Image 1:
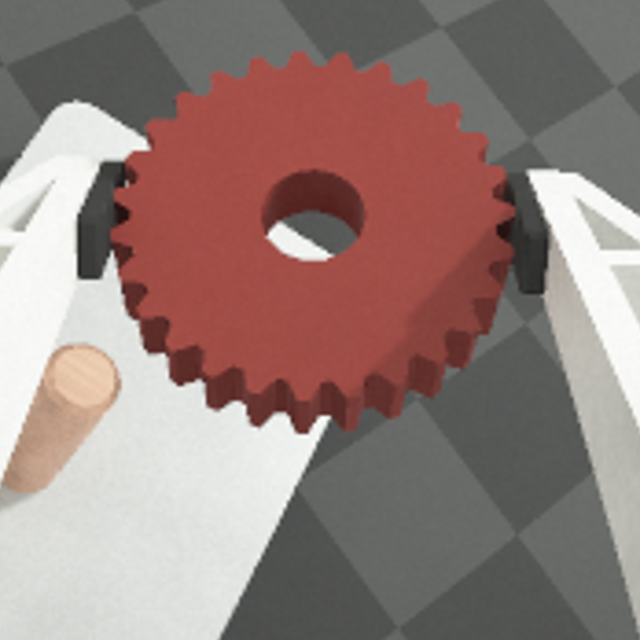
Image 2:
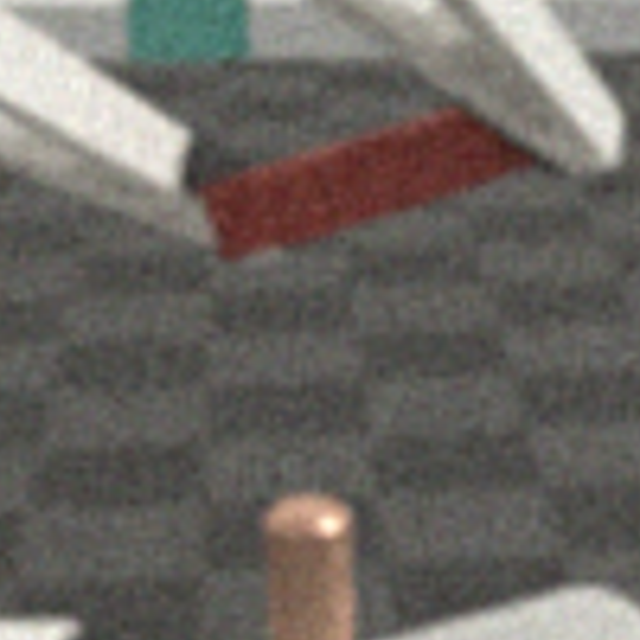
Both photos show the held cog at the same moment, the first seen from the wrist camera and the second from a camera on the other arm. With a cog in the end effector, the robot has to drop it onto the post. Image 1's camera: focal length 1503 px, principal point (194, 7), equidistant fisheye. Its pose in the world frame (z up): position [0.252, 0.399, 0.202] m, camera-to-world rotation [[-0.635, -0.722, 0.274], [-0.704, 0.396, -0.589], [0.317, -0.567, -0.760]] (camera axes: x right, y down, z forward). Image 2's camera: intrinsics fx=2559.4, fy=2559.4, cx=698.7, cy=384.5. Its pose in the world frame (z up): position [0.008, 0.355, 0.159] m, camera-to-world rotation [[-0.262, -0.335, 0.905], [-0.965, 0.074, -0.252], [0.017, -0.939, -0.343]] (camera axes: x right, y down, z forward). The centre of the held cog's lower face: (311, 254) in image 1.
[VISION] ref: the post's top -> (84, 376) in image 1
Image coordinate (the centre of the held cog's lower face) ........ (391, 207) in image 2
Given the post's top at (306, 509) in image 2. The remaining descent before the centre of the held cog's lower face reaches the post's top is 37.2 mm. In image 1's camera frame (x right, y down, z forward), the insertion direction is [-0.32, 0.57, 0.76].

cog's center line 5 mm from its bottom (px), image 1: (312, 228)
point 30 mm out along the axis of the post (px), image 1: (162, 265)
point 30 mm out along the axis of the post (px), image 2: (296, 254)
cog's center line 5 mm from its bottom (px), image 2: (377, 161)
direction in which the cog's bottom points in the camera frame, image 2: [0.29, 0.94, 0.14]
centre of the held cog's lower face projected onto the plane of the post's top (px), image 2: (400, 532)
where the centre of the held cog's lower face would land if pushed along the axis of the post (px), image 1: (189, 393)

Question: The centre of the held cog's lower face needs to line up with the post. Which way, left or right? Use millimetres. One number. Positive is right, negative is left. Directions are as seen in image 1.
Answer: -13

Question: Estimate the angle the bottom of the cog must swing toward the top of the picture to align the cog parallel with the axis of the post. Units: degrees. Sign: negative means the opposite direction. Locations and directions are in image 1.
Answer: 2

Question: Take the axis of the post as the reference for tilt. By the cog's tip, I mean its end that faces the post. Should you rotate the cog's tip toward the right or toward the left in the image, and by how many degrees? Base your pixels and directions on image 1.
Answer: Toward the left, 21°

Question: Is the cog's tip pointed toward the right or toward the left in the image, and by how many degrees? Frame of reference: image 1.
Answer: Toward the right, 21°

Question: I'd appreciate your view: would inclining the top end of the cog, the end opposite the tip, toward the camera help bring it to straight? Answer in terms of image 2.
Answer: Yes
